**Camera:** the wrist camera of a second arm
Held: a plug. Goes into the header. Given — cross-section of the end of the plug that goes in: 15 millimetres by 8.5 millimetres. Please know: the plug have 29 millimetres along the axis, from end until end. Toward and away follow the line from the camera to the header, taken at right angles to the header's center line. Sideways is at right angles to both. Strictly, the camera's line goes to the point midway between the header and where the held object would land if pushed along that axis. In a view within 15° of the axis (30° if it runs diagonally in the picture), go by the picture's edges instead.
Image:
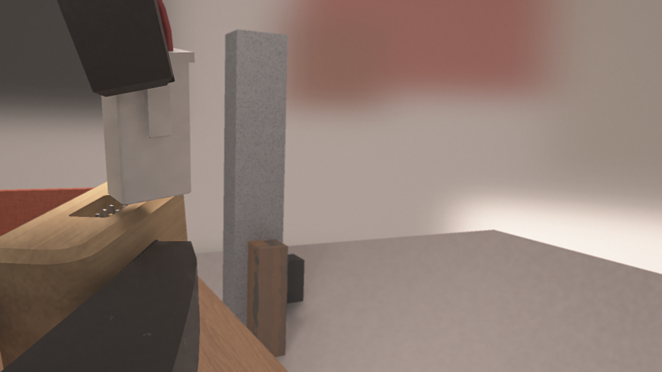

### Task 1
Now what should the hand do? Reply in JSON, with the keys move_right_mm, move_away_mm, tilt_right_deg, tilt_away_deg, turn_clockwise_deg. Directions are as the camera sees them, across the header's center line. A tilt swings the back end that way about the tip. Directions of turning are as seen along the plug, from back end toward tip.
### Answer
{"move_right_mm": -8.9, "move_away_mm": 4.7, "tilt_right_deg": -3, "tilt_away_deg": 4, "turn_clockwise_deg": -41}
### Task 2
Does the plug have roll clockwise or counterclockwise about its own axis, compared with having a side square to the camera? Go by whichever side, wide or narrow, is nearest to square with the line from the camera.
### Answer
Counterclockwise
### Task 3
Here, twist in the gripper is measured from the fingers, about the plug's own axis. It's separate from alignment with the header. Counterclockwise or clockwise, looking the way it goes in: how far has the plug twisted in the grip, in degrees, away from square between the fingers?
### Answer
counterclockwise, 28 degrees
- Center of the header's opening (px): (106, 205)
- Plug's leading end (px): (150, 193)
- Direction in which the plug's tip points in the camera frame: [-0.06, 0.95, 0.31]
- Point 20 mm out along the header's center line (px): (95, 111)
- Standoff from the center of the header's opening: 2.9 mm
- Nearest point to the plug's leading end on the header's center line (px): (105, 192)
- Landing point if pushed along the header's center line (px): (151, 206)
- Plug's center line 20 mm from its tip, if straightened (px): (140, 97)
